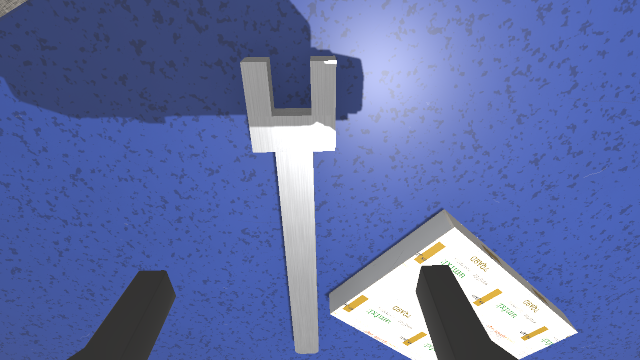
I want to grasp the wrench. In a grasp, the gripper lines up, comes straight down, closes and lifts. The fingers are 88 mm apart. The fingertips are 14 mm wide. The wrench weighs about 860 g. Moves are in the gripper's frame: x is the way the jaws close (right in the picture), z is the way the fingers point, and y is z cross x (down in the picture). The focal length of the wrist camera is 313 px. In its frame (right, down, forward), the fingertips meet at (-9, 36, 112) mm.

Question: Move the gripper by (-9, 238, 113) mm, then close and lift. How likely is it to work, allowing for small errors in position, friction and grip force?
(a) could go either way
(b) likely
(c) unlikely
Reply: c

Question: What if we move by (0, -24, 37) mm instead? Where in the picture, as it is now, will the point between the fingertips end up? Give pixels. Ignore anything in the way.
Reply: (296, 171)

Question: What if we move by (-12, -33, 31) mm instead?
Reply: (263, 159)

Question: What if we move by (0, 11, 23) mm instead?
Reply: (299, 258)

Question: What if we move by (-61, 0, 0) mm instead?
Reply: (124, 284)
